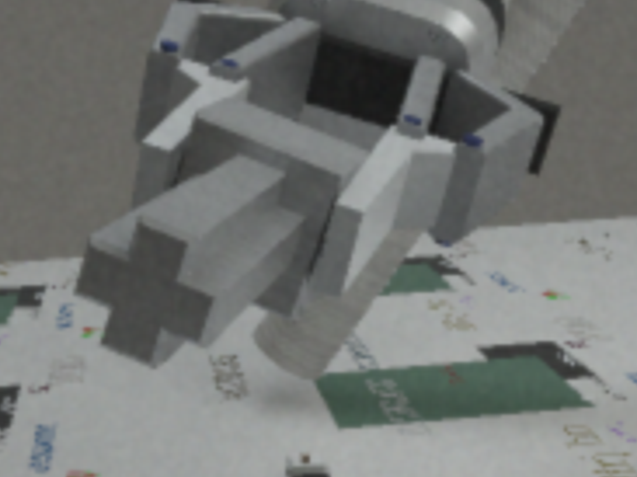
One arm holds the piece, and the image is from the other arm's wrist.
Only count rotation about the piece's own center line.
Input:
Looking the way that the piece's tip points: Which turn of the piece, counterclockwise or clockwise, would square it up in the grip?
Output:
clockwise

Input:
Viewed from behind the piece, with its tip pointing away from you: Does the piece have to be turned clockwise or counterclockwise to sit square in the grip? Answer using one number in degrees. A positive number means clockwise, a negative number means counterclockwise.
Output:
5

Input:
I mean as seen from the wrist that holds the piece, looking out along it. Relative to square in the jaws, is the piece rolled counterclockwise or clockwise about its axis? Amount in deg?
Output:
5° counterclockwise
